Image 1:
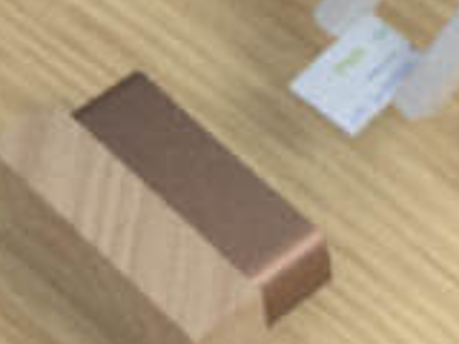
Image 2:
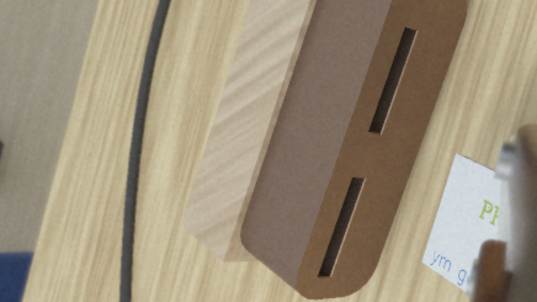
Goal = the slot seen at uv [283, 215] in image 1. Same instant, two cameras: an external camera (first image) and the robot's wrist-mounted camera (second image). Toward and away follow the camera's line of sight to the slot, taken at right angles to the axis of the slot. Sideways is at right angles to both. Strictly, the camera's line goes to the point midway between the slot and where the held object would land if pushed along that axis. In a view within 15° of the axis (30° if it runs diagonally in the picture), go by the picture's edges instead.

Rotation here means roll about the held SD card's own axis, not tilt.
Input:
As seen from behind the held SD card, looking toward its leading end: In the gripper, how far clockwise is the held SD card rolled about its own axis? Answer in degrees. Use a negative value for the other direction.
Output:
+11

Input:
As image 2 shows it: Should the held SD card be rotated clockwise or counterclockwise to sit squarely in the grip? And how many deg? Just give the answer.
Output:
counterclockwise, 11°

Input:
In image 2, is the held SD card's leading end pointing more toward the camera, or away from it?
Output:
away

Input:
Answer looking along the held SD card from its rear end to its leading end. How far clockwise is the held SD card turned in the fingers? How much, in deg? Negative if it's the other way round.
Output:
+11
